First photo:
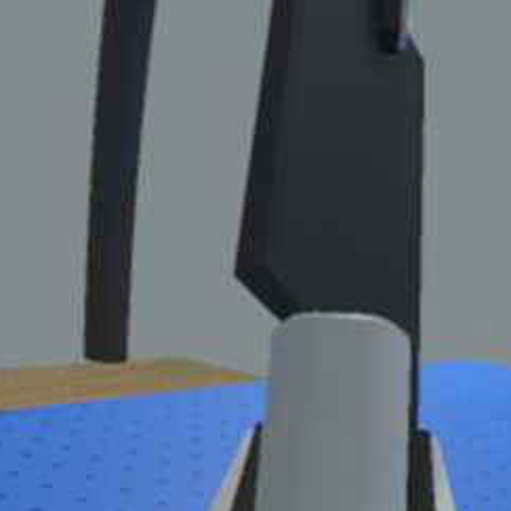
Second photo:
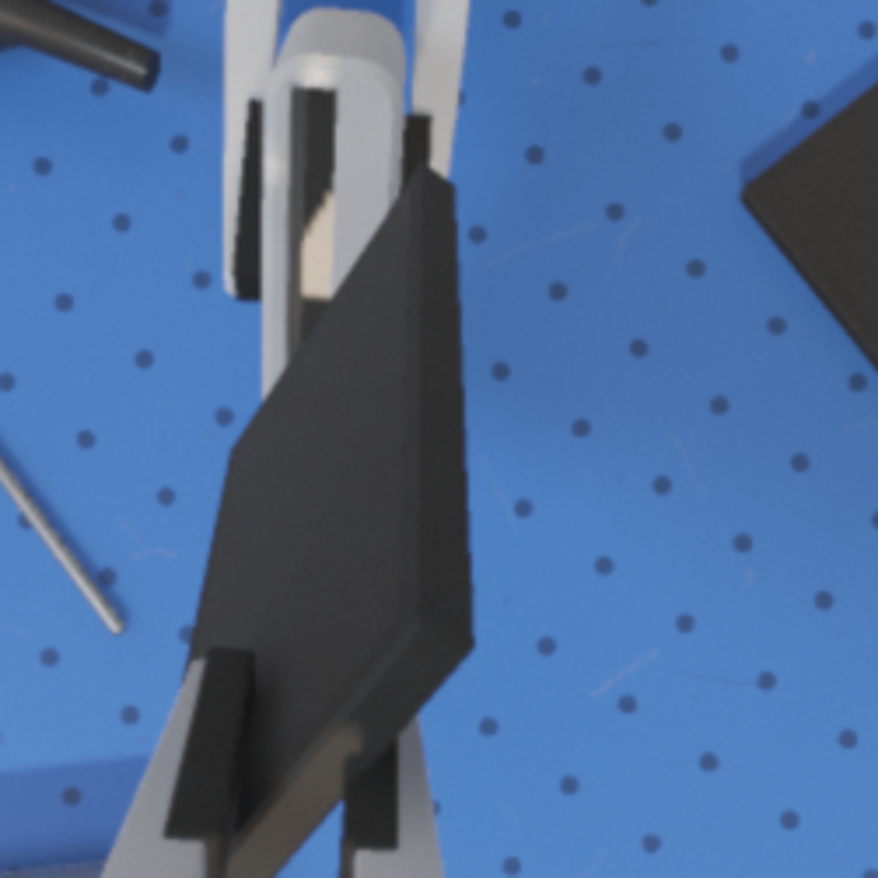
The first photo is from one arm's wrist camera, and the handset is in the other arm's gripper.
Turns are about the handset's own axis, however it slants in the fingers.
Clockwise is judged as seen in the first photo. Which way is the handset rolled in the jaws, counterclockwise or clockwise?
Counterclockwise
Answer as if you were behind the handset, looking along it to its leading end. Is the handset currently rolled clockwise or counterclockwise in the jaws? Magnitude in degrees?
Clockwise, 30 deg
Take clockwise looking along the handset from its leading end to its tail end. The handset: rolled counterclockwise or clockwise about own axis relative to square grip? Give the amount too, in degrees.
Counterclockwise, 30 deg
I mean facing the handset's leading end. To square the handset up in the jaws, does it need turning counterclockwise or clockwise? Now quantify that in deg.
Clockwise, 30 deg
